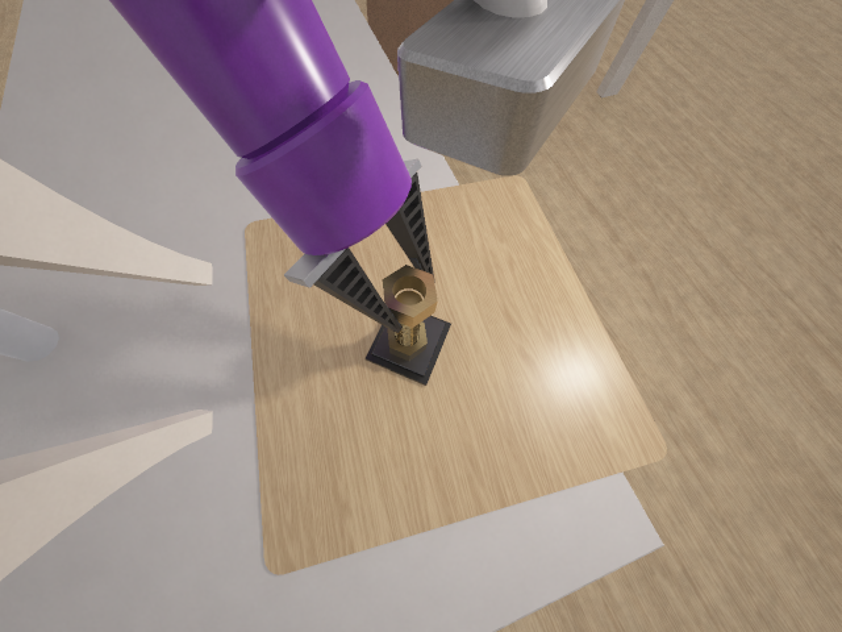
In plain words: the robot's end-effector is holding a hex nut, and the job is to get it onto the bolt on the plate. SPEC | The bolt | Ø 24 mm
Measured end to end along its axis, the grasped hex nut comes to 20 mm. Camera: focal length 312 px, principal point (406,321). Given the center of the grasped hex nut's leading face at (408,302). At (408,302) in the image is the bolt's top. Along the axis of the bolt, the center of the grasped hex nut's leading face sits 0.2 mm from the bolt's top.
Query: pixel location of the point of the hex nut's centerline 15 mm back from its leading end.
(409,293)

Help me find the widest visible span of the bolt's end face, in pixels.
27

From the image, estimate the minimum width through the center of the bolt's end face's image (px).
24

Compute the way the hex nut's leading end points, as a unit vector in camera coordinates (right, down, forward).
[-0.02, 0.39, 0.92]

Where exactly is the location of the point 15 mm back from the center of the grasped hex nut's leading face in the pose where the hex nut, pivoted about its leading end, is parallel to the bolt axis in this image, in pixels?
(409,293)

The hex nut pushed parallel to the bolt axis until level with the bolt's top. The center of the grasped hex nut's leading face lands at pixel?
(408,302)
